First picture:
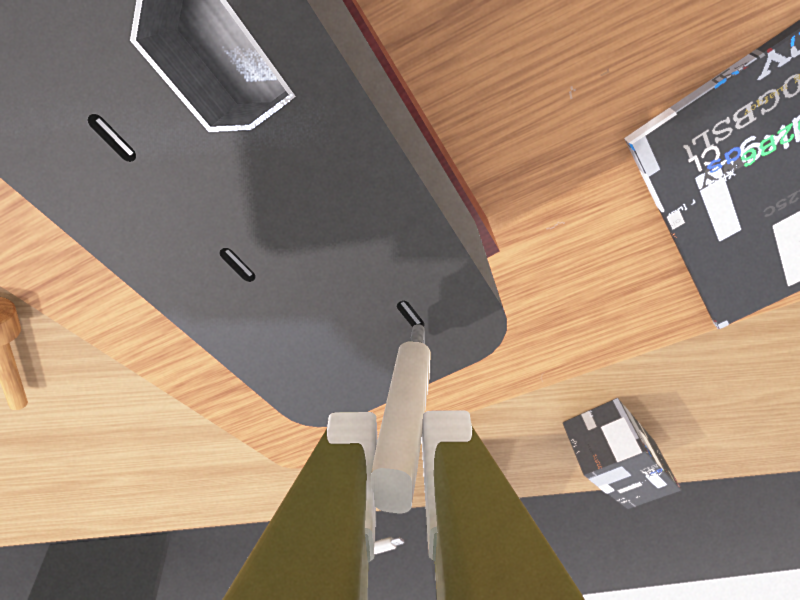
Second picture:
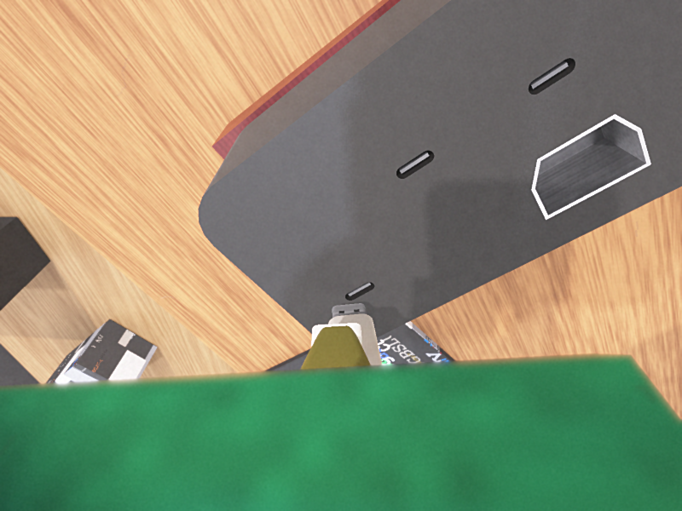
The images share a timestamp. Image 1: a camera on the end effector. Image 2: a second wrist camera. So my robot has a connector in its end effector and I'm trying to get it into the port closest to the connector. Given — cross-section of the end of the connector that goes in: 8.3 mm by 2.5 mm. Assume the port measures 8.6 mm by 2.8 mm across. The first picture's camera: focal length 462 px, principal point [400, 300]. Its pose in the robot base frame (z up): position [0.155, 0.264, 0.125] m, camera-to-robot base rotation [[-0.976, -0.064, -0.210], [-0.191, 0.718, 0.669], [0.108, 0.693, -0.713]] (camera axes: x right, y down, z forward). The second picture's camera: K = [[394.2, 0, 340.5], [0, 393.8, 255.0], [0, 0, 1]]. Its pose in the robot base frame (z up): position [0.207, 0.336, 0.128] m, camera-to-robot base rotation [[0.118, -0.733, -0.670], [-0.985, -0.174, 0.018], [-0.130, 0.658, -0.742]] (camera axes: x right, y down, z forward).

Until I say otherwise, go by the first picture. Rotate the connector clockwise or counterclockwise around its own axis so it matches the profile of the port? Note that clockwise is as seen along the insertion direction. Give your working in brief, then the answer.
Across its tip, its midline runs from [412, 339] to [424, 340]
Matched to the port, that would run from [413, 342] to [423, 337]
So it's rolled about 32° clockwise
Answer: Counterclockwise

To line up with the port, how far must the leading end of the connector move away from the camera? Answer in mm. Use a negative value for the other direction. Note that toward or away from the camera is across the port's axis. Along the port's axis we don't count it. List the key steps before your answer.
The first picture: tip at [418, 340], port at [410, 315]
The second picture: tip at [348, 307], port at [359, 291]
Let g be the gap along the axis, d the offset away from the first picture's camera, and s the offset to the right in the first picture
s ≈ 1.3 mm
In the first picture it looks 5.1 mm out along the axis: 0.61 g + 0.79 d - 0.01 s = 5.1
In the second picture it looks -3.1 mm across the axis (right is positive): -1.0 d + 0.03 s = -3.1
Solving: g = 4.3 mm, d = 3.1 mm
Answer: -3.1

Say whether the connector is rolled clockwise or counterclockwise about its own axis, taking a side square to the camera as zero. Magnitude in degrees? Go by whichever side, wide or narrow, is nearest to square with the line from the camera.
Counterclockwise, 7°

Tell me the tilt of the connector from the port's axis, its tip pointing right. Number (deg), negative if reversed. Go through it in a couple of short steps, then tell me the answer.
Tip at [418, 340]
30 mm back along its center line: [397, 459]
If it were straight, that would be at [427, 467]
The difference has a component of 29.1 px left
At about 6.53 px/mm, that's 29.1 / 6.53 = 4.5 mm
Its tail end leans asin(4.5 / 30) = 9° that way, so its tip points right
Answer: 9

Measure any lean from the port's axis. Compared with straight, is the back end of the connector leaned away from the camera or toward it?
Toward the camera

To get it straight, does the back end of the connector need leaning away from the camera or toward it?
Away from the camera

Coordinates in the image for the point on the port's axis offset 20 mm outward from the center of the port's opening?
[414, 384]

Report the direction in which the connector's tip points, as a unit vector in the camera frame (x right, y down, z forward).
[0.14, -0.53, 0.83]

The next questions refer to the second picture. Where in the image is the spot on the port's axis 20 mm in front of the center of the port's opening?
[364, 352]

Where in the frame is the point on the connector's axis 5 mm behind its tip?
[350, 319]

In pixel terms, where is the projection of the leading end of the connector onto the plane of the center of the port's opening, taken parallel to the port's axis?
[348, 296]

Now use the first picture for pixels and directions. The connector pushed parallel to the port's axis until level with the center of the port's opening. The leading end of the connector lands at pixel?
[417, 326]
